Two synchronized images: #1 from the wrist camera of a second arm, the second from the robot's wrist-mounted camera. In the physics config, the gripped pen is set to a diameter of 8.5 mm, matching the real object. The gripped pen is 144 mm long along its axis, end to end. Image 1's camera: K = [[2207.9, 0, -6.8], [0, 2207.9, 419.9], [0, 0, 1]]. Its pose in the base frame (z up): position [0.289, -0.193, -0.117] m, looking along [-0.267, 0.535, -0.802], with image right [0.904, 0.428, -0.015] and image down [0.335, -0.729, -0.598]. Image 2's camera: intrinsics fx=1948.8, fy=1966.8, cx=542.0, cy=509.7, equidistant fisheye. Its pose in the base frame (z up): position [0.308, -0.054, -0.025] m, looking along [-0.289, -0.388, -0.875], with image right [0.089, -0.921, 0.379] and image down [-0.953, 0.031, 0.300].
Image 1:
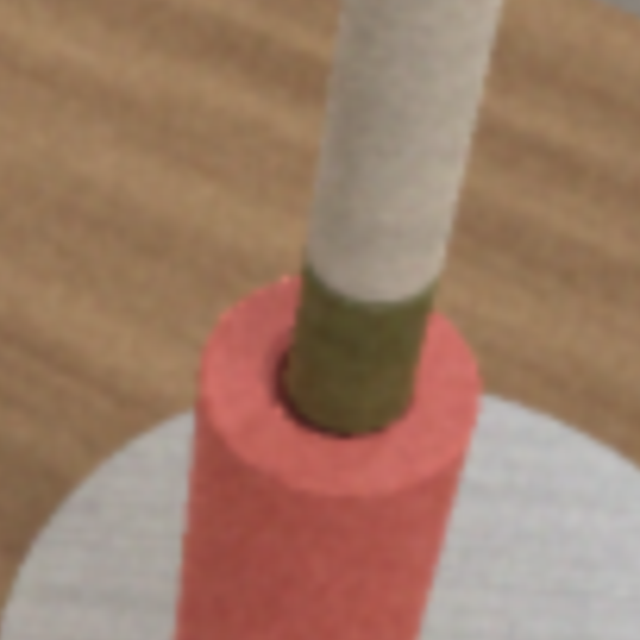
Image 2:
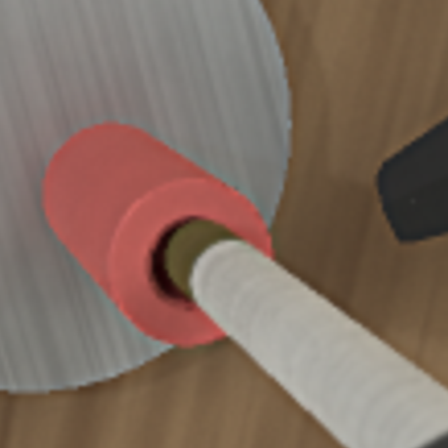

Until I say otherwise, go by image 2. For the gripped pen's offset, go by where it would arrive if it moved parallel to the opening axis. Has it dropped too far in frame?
No

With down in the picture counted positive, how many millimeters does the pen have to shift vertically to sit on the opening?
0.8 mm

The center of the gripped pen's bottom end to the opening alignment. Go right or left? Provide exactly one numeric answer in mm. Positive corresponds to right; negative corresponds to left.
-1.1

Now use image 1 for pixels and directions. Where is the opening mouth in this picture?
(339, 377)

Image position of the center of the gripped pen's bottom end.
(348, 390)

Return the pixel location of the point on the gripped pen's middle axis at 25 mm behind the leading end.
(396, 129)

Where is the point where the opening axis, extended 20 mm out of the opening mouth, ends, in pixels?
(376, 173)

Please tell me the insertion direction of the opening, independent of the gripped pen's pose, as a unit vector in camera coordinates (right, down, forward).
[0.02, 0.60, 0.80]

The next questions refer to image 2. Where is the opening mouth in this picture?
(192, 263)

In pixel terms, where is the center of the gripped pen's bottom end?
(201, 255)

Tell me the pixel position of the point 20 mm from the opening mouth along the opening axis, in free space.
(233, 299)

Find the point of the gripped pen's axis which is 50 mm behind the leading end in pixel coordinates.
(324, 359)

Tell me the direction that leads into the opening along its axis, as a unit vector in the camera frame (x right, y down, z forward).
[-0.38, -0.30, 0.88]

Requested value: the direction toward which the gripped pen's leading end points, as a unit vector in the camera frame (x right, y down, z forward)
[-0.38, -0.30, 0.88]

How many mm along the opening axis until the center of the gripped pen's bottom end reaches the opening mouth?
0.2 mm

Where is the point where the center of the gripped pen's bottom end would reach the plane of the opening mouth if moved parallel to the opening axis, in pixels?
(200, 255)

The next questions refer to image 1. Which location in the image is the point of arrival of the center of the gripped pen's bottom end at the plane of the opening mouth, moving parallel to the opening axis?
(347, 392)

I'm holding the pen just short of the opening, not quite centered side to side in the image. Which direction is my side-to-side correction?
Leftward.

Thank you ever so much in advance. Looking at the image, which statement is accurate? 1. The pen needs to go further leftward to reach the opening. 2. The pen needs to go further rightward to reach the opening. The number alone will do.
1
